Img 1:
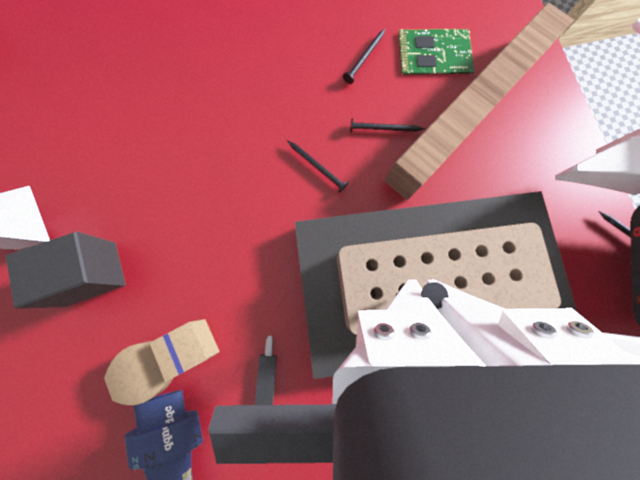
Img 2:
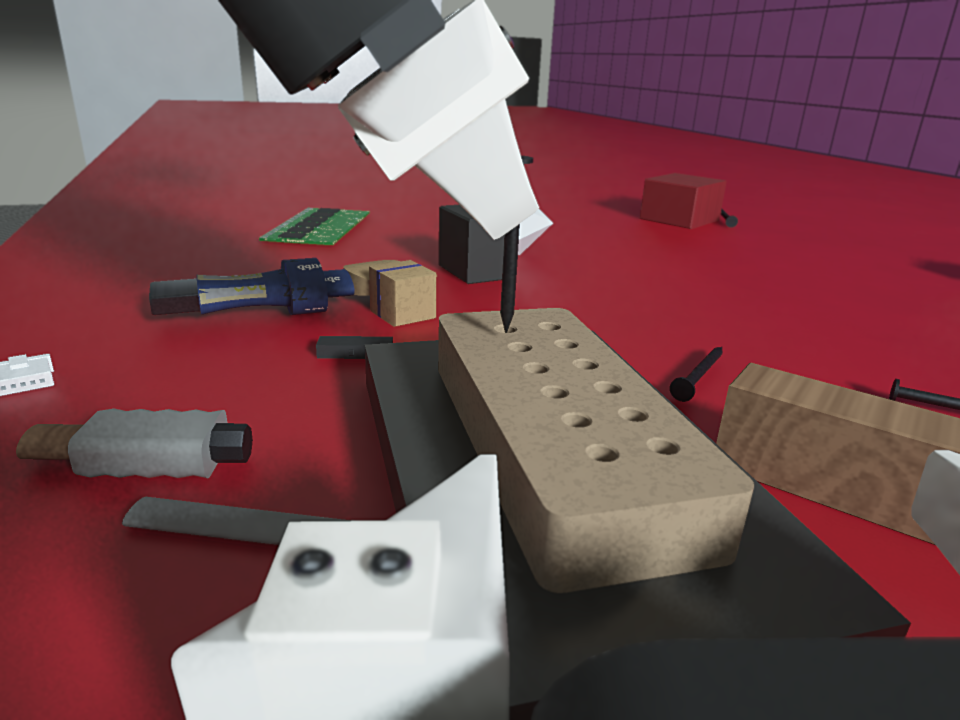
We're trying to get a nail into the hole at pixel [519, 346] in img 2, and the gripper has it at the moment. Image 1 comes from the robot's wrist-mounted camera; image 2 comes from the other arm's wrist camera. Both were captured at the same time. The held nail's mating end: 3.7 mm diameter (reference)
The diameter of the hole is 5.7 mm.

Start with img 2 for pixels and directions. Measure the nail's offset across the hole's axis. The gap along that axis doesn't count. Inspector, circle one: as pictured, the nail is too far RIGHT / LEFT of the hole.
Left
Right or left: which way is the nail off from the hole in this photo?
It's off to the left.
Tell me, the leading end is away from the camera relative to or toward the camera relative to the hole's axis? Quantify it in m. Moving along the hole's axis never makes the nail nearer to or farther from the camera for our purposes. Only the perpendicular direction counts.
away, 0.0039 m
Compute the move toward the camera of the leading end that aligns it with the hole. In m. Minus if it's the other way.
0.0039
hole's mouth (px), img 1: [404, 289]
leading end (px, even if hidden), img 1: [396, 296]
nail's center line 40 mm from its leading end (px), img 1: [429, 295]
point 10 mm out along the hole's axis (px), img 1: [411, 289]
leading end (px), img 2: [506, 332]
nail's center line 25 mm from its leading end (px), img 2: [511, 240]
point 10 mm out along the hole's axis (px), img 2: [522, 310]
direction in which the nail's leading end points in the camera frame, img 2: [-0.04, 0.91, 0.41]
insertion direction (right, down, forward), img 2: [-0.04, 0.91, 0.41]
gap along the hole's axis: 0.0022 m
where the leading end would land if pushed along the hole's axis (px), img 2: [505, 340]
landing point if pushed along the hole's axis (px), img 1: [394, 296]
